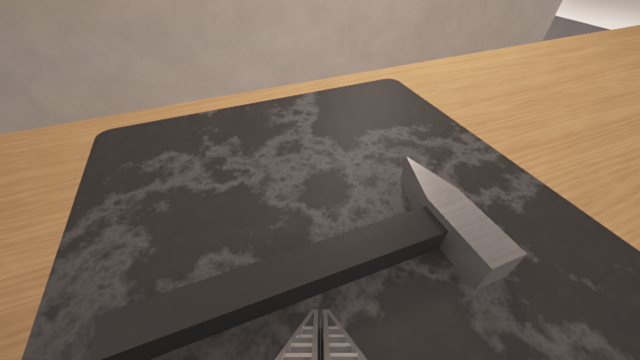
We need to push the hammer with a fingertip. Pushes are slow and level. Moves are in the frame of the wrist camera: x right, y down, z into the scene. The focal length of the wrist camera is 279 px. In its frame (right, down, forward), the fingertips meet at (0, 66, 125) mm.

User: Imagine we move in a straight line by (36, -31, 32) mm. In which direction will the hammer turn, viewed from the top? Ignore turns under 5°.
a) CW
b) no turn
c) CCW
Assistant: a
